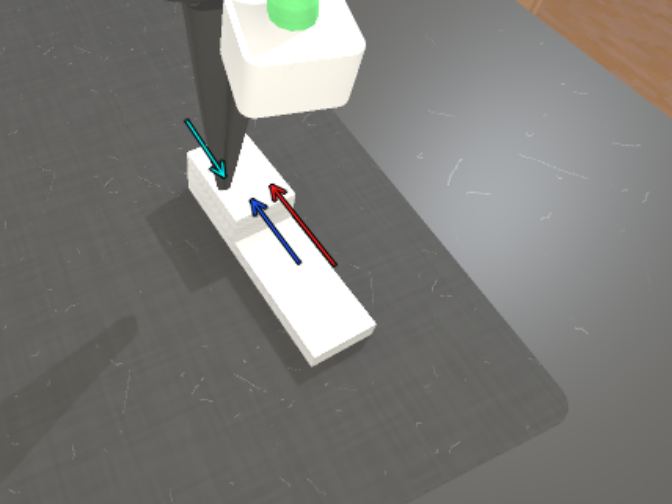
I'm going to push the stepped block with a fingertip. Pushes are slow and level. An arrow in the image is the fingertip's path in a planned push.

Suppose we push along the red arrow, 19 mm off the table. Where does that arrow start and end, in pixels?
From [334, 264] to [271, 186]

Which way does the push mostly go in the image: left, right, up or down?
up

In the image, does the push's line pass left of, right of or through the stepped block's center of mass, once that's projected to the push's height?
Right of it

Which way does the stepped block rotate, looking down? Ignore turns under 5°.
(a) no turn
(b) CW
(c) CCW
c
